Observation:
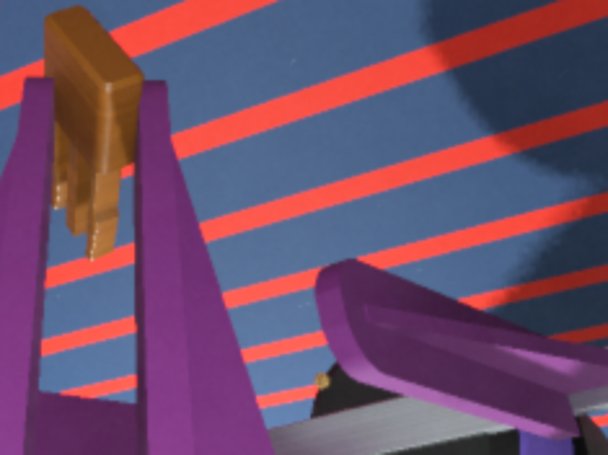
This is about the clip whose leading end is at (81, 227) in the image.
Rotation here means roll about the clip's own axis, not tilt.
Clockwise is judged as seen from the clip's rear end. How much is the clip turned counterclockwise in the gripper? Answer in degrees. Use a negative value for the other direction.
30

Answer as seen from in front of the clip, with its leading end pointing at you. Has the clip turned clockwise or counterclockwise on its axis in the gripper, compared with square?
Clockwise
